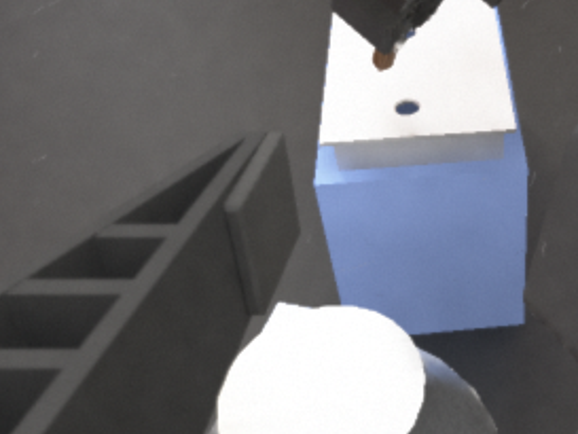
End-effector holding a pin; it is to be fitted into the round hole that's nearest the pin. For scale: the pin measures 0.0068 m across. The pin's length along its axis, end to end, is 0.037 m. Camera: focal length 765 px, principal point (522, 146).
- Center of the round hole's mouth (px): (407, 106)
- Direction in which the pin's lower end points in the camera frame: [-0.34, 0.59, 0.73]
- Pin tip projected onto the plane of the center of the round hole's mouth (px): (383, 99)
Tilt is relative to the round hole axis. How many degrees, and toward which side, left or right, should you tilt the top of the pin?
17 degrees, left
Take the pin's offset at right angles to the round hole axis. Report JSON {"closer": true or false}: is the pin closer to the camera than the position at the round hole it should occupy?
{"closer": false}
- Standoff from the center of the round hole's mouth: 11.3 mm
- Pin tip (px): (379, 70)
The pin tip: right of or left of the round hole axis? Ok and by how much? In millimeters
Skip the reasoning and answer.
Left, 7.0 mm
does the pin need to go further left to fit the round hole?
no
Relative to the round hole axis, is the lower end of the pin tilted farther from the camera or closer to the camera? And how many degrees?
Unclear from this view: somewhere between 8 degrees farther and 37 degrees farther. I'd look again from closer, or from another side.
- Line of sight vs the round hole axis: 52 degrees
